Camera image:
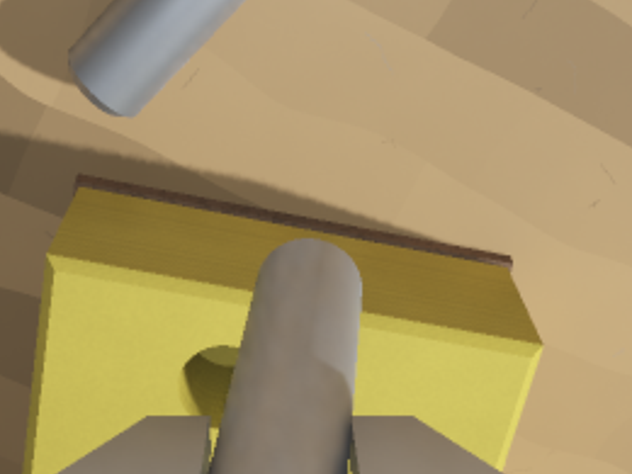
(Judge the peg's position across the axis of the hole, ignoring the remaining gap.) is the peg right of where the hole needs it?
yes

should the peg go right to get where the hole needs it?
no

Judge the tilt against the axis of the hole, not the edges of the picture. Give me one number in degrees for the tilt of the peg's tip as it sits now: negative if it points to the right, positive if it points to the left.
-5°

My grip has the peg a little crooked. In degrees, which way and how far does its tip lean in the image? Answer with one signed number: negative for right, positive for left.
-5°

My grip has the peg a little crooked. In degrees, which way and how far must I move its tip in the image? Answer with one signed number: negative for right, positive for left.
5°

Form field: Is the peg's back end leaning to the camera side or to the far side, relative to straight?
The back end leans 4° to the far side.

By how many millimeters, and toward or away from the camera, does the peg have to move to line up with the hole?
23.4 mm away from the camera.
